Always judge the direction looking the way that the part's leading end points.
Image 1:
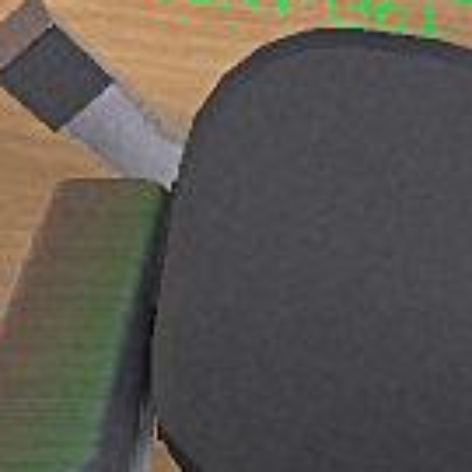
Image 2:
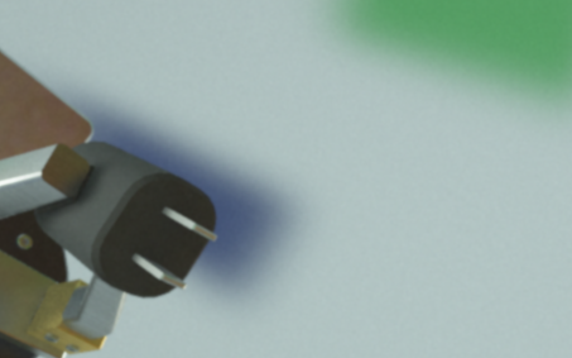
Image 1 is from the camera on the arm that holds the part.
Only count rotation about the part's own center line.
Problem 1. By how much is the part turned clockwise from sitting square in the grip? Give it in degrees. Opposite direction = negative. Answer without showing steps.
8
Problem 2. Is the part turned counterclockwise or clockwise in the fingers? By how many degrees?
Clockwise, 8 degrees
